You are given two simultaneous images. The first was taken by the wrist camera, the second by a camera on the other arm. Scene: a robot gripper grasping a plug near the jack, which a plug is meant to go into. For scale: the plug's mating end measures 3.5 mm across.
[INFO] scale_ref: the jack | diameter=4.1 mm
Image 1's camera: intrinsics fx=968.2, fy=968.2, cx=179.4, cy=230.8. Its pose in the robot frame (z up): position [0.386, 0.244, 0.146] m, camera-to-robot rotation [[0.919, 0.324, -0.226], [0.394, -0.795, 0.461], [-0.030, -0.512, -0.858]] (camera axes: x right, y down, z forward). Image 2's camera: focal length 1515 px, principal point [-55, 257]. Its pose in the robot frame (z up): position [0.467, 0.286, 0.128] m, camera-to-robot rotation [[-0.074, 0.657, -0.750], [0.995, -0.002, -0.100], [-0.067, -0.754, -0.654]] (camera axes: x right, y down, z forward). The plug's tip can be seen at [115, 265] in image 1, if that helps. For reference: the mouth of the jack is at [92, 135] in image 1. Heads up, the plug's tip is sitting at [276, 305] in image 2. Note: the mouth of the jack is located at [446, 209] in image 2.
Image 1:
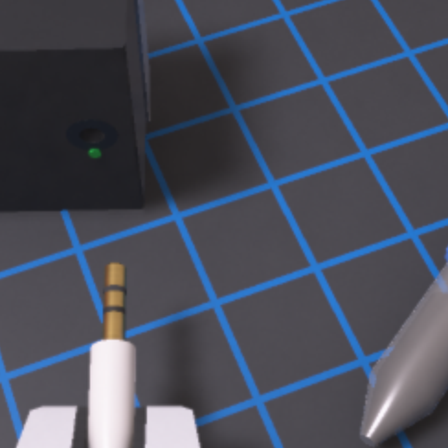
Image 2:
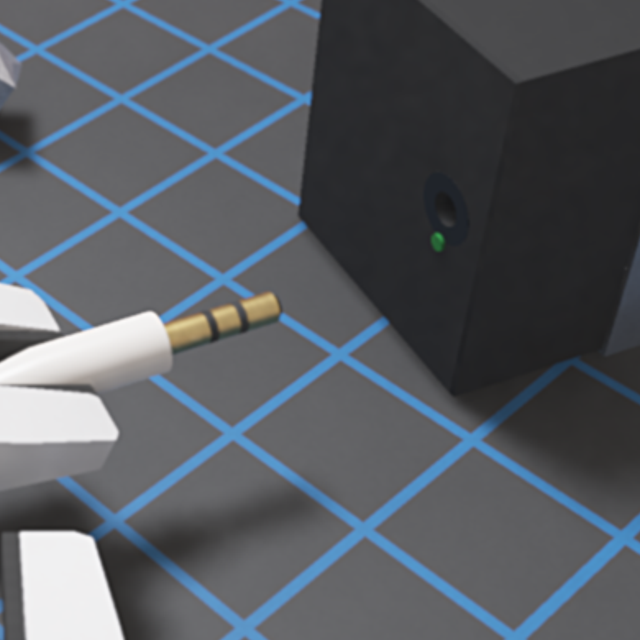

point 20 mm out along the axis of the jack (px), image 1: [86, 239]
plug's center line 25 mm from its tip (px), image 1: [111, 420]
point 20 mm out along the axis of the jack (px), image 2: [286, 256]
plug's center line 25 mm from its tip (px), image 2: [62, 371]
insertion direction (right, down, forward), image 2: [0.94, -0.26, 0.21]
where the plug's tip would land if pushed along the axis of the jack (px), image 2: [464, 248]
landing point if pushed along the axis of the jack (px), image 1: [119, 143]
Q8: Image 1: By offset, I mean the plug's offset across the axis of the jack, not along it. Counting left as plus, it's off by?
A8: -4.6 mm
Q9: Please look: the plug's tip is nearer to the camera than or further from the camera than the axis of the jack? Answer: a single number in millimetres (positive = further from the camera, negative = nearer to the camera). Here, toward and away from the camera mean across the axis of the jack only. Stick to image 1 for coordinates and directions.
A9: 2.0
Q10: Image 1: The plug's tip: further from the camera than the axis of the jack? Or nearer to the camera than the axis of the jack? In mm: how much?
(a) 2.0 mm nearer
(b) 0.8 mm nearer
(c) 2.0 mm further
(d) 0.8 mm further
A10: c
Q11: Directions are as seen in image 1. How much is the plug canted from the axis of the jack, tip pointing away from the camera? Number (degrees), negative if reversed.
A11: 0.1
